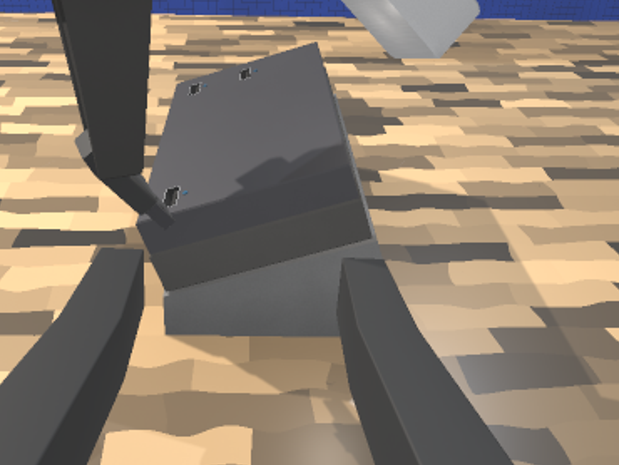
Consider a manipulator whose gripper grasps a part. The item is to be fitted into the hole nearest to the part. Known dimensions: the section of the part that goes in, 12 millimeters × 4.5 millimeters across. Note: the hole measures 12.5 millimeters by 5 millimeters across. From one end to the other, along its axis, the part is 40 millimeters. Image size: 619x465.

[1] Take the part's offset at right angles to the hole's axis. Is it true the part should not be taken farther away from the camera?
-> No

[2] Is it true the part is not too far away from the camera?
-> Yes

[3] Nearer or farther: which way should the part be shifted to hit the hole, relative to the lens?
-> Farther

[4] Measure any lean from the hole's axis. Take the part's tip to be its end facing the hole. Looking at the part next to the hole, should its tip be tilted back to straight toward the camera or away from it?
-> Its tip should be tilted back toward the camera.

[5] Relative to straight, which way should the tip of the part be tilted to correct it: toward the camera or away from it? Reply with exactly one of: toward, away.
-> toward

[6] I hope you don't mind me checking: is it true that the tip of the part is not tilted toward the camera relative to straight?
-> Yes

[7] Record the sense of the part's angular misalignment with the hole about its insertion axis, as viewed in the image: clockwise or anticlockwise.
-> anticlockwise

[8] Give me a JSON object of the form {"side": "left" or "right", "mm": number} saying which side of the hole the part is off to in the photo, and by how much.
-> {"side": "left", "mm": 4.6}

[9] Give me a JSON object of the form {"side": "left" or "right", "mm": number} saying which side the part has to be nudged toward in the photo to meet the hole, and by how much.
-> {"side": "right", "mm": 4.6}

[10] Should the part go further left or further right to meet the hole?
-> right

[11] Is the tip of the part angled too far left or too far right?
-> Too far right
